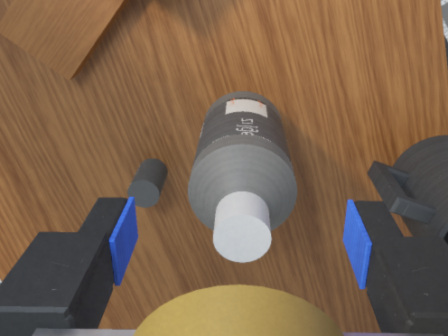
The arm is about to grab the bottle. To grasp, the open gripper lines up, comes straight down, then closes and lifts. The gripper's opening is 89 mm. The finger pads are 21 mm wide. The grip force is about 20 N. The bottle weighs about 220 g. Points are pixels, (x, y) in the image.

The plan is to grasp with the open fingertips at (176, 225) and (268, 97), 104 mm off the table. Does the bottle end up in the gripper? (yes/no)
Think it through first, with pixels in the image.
Way in: clear.
The fingers overlap it by 24 mm from their tips.
They meet a corner or a slope.
That's too steep for friction to hold.
Answer: no
